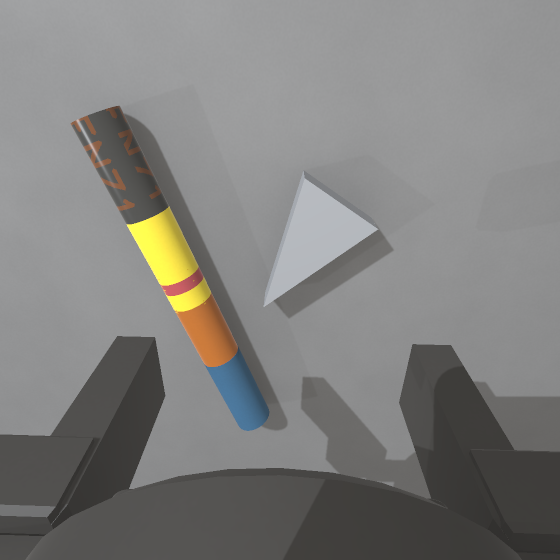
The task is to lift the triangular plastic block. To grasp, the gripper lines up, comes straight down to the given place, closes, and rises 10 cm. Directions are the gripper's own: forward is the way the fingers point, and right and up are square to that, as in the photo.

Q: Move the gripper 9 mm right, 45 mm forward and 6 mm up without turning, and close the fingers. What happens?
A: A finger catches its edge, and pushes it aside.

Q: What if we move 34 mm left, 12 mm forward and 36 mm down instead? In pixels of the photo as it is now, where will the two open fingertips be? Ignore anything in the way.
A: (87, 419) and (274, 425)

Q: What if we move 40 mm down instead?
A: (179, 462) and (381, 468)

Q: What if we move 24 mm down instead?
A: (173, 426) and (389, 433)

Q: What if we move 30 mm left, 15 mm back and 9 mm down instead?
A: (25, 429) and (286, 437)

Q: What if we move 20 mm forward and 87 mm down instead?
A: (204, 492) and (354, 497)

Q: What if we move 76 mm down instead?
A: (190, 526) and (366, 532)
